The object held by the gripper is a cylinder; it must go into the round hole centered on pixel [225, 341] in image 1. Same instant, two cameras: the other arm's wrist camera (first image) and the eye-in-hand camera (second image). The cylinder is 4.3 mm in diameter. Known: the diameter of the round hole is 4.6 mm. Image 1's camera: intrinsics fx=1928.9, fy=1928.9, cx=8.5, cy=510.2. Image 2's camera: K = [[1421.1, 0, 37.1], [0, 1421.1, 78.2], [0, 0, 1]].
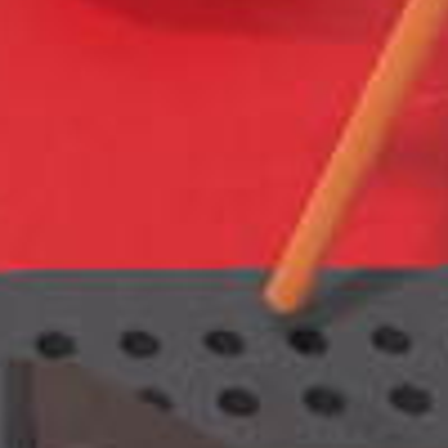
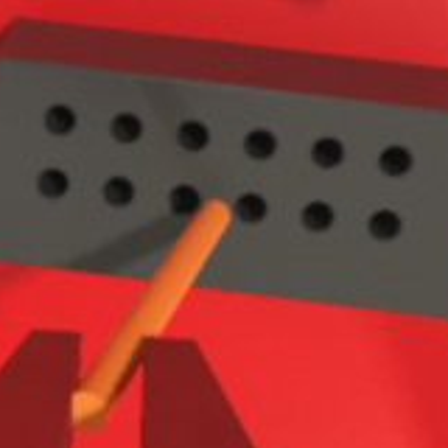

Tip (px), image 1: (283, 299)
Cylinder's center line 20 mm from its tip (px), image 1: (355, 157)
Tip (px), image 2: (214, 214)
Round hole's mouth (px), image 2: (250, 209)
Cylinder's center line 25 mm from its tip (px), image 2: (177, 272)
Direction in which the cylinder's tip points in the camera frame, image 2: [0.31, -0.20, 0.93]
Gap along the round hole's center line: 7 mm
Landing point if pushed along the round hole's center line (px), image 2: (213, 200)
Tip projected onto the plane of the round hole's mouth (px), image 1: (274, 343)

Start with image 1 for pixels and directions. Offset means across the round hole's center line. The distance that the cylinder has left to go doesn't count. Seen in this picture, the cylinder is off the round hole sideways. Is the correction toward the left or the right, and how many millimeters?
Toward the left, 6 mm

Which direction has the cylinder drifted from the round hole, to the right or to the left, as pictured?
It has drifted to the right.

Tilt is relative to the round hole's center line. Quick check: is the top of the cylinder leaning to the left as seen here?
No.

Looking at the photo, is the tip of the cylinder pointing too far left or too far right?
It's pointing too far left.
